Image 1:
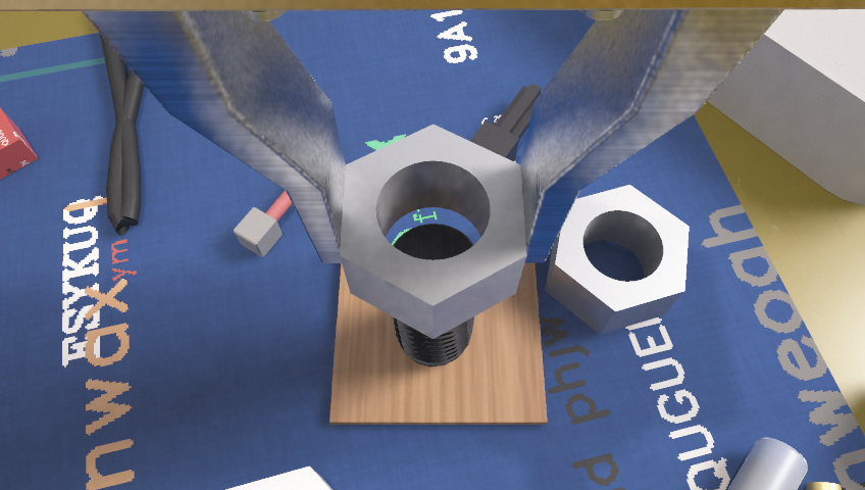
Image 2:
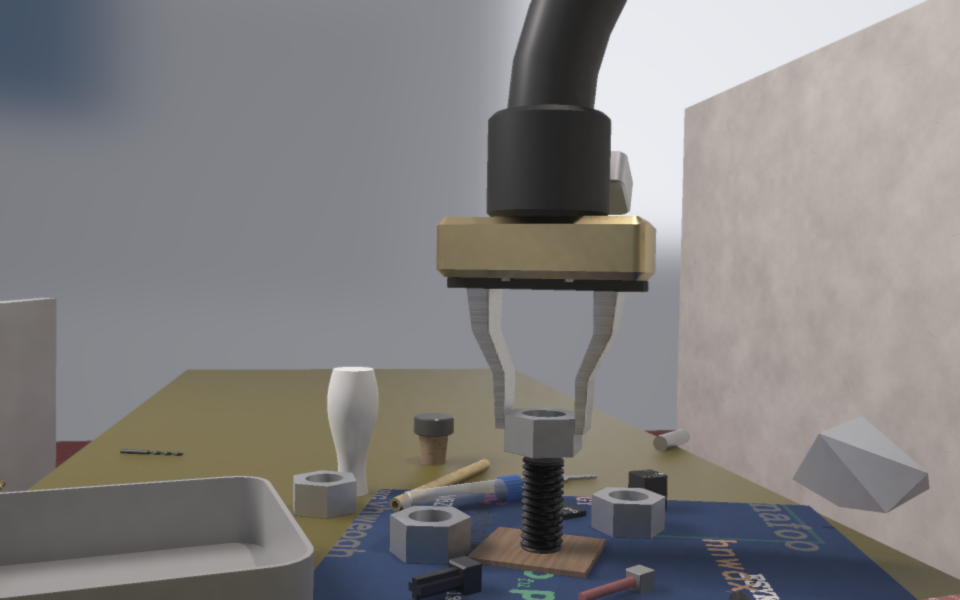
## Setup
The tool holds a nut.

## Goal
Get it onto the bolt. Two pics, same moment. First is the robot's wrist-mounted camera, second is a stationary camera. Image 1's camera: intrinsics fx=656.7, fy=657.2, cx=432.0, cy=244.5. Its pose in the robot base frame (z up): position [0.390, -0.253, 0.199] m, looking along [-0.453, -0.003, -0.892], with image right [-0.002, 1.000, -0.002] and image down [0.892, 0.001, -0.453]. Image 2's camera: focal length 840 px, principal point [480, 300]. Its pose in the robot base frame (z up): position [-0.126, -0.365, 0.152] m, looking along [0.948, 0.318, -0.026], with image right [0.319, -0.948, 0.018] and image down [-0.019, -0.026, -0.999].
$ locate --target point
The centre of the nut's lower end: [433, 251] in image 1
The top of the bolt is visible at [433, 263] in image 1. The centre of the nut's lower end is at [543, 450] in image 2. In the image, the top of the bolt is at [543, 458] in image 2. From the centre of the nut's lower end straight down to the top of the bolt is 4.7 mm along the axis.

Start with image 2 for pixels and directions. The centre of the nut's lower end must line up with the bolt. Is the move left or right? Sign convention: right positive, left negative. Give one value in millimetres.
0.2

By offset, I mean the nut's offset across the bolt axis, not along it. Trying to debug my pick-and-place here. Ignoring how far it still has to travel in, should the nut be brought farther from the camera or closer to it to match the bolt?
Farther
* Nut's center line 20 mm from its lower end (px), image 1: [433, 209]
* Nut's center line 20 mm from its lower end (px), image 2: [543, 414]
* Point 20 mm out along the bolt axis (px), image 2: [544, 422]
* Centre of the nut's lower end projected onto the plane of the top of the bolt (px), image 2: [543, 459]
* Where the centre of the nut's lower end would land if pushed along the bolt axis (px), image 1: [433, 259]
